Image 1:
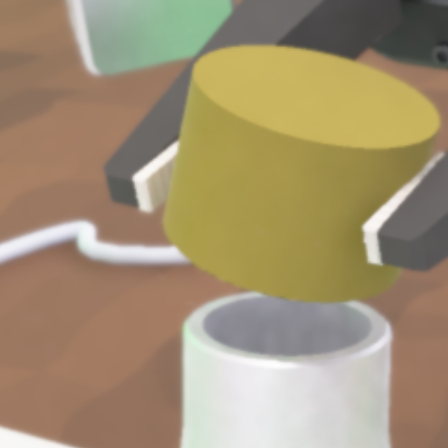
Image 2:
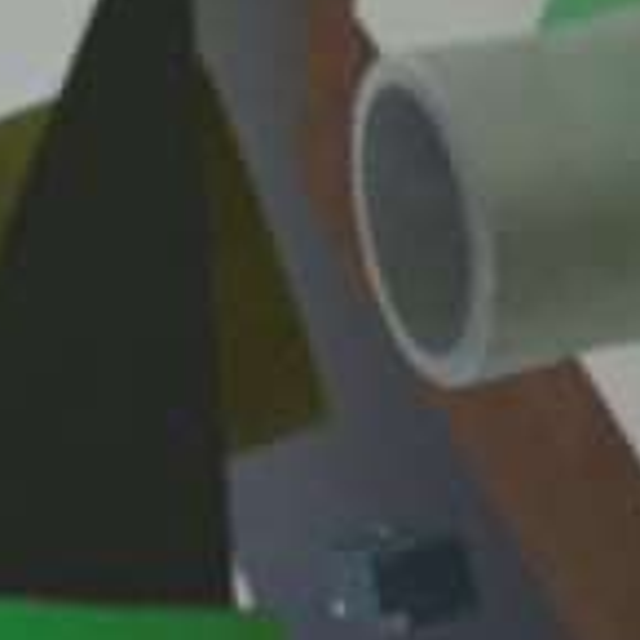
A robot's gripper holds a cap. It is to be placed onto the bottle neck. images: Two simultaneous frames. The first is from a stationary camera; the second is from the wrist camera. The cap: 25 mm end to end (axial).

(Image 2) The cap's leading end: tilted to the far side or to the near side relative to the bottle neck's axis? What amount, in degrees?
near side, 10°
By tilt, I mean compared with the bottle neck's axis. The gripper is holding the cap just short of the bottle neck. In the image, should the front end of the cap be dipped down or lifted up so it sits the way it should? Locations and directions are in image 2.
down
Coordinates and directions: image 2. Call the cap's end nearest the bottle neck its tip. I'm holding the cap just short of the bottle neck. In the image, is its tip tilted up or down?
Up
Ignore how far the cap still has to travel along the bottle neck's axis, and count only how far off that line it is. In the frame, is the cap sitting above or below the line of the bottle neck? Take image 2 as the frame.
Above
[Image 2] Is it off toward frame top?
Yes
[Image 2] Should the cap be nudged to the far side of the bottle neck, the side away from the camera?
No
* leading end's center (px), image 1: x=281, y=242
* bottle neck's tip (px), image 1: x=286, y=324
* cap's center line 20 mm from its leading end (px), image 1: x=309, y=123
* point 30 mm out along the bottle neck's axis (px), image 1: x=288, y=137
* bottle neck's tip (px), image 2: x=410, y=221
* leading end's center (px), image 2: x=260, y=234
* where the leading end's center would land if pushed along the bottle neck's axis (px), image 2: x=400, y=207
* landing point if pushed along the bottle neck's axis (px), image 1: x=281, y=329
